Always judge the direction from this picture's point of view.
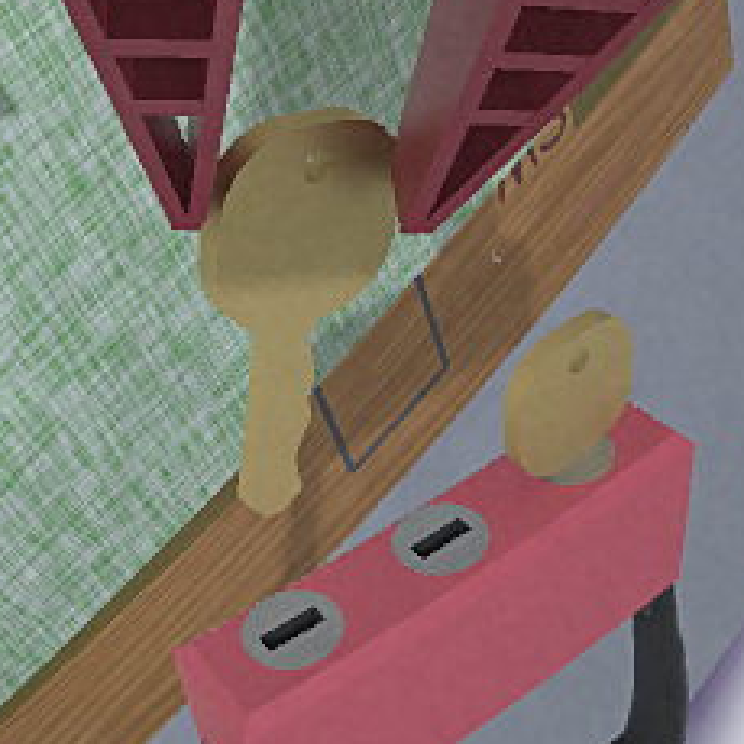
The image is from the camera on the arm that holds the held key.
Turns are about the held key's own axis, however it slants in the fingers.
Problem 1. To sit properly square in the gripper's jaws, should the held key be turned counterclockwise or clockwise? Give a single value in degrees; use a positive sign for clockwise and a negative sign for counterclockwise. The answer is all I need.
27
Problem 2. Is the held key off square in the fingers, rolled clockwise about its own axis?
no
